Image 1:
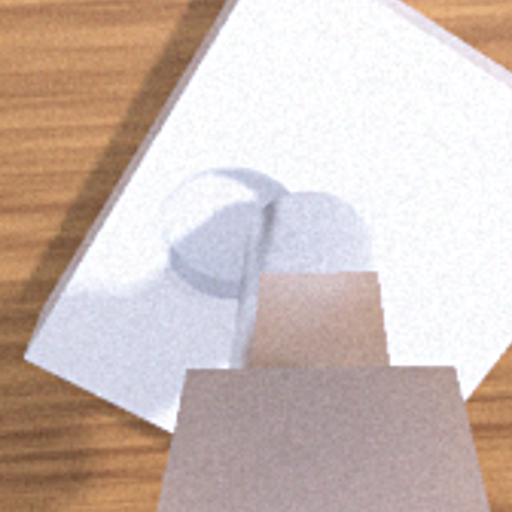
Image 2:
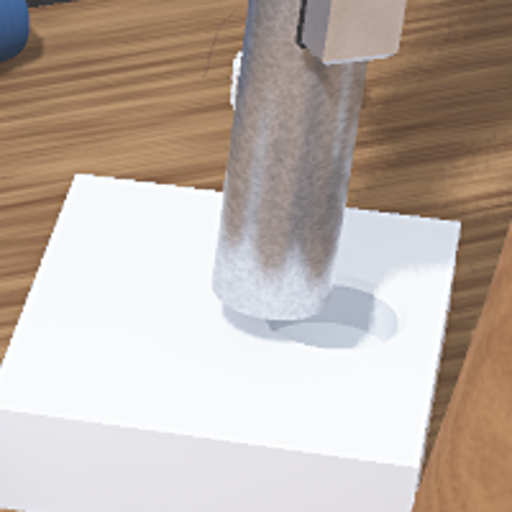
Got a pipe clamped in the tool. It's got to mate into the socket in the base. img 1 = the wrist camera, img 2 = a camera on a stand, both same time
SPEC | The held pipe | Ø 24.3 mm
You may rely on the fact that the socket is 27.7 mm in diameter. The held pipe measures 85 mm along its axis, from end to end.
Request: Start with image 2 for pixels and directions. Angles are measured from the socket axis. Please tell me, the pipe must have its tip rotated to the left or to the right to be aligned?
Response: To the right.
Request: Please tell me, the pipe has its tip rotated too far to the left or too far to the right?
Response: Too far to the left.
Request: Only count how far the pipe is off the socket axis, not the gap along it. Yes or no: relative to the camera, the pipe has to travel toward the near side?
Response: No
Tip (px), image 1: x=309, y=250
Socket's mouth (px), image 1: x=231, y=239
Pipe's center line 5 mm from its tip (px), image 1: x=309, y=260
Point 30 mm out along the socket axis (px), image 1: x=226, y=307
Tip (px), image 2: x=270, y=289
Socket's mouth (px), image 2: x=331, y=310
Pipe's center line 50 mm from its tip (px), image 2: x=303, y=65
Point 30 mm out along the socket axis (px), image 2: x=346, y=181
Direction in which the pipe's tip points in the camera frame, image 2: [-0.05, 0.82, 0.56]
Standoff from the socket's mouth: 8.3 mm
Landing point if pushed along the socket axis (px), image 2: x=267, y=325
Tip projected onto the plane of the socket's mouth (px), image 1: x=307, y=233
